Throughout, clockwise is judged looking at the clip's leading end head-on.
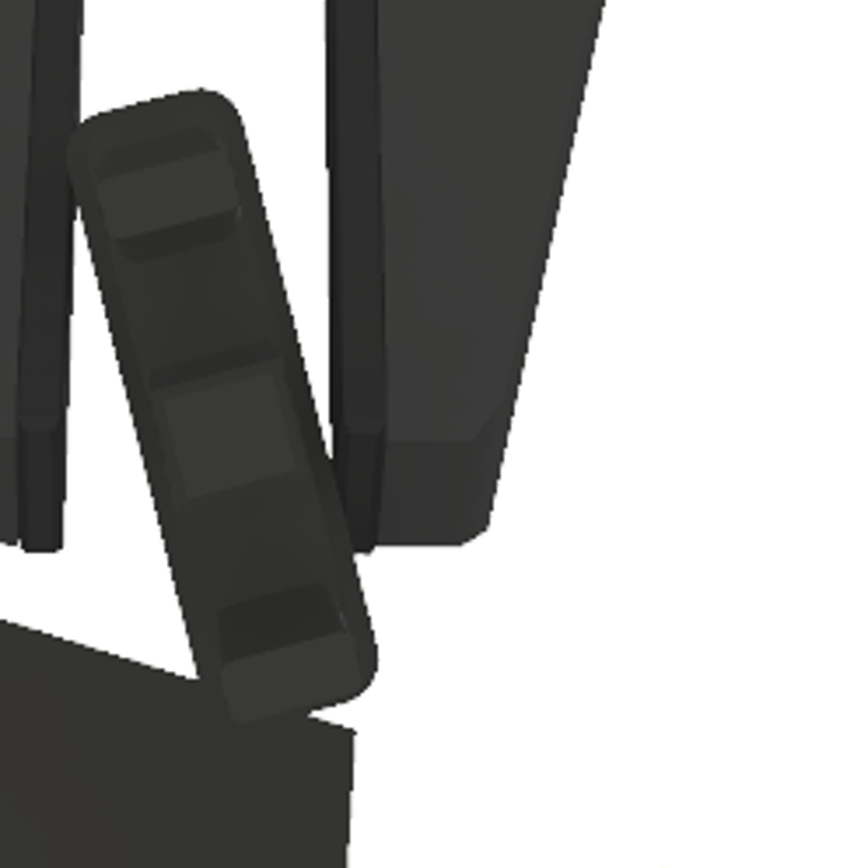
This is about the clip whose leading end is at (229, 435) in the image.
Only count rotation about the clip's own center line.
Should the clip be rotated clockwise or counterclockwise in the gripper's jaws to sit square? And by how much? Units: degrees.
Clockwise, 15.3 degrees
